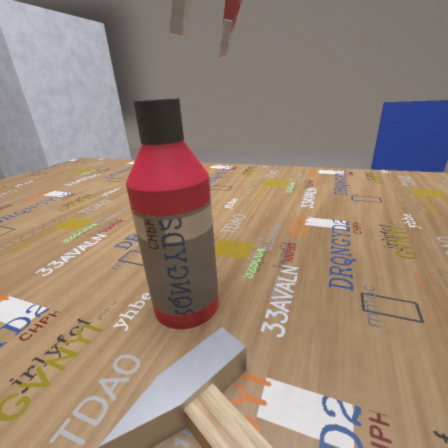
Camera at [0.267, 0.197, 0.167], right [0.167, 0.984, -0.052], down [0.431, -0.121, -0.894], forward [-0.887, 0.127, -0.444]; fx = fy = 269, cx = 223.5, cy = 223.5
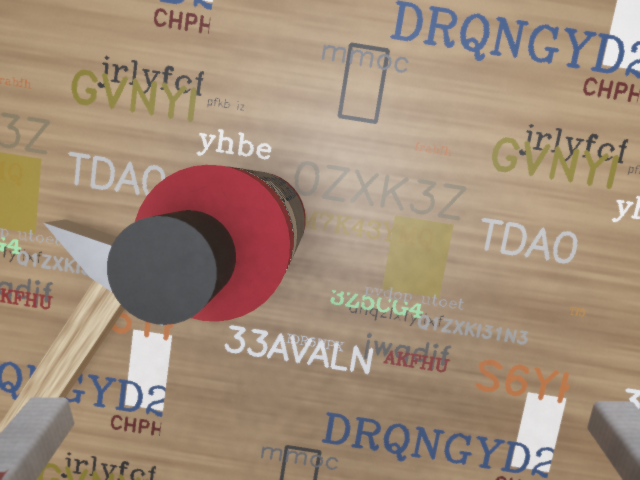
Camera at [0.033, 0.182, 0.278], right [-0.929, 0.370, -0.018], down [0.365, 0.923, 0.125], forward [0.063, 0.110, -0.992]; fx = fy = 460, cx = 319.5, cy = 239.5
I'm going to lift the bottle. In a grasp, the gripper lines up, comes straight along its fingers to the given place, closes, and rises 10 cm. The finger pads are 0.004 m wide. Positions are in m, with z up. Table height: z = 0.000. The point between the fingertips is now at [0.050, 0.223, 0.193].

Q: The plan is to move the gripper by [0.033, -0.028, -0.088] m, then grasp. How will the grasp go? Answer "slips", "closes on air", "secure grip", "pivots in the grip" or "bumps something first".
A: secure grip
